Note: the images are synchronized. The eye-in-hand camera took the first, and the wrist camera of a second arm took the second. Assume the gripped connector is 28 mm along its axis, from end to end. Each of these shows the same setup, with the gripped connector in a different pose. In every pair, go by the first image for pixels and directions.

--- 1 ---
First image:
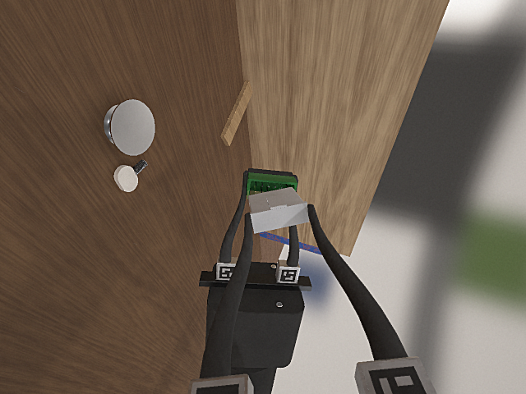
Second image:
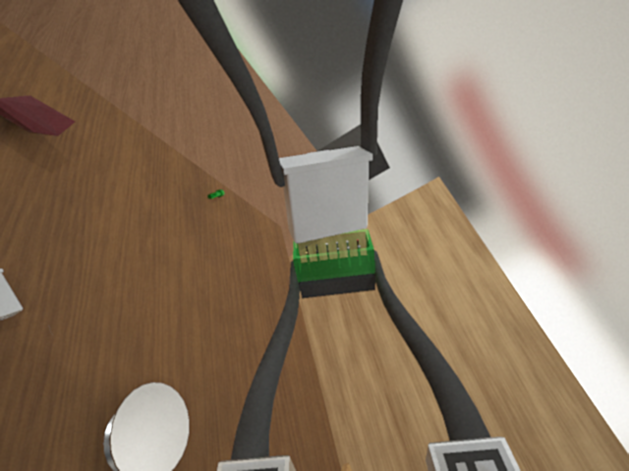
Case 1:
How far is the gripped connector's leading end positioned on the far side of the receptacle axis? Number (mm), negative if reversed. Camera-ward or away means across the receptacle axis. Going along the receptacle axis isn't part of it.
2
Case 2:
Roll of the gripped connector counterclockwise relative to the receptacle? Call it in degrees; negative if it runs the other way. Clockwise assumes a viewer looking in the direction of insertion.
15.8
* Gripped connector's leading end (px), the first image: x=271, y=199
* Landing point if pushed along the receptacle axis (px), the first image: x=270, y=193

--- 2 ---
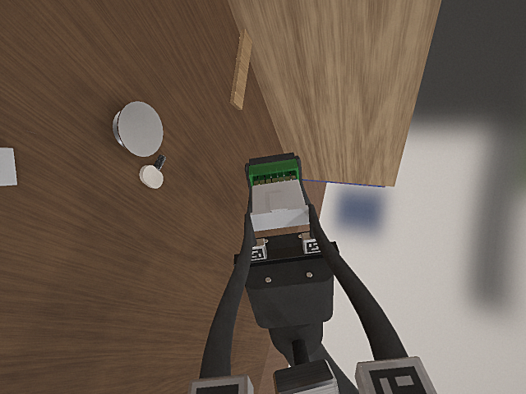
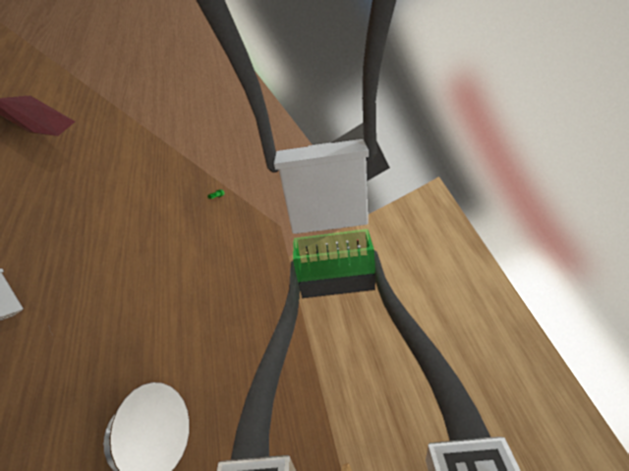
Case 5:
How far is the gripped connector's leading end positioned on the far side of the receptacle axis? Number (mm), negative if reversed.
0
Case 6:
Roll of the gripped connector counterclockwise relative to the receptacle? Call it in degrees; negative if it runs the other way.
0.0
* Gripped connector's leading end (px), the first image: x=276, y=189
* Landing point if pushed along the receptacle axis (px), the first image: x=274, y=180

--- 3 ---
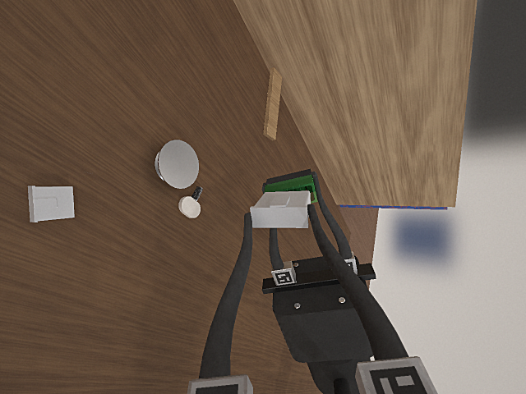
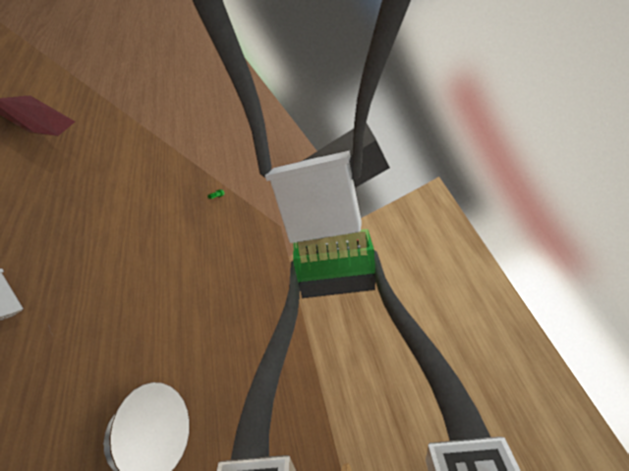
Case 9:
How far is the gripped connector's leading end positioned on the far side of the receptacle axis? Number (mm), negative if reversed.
-1
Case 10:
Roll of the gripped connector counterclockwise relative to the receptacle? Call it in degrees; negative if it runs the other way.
-8.5
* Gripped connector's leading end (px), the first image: x=287, y=199
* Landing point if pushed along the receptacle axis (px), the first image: x=287, y=196
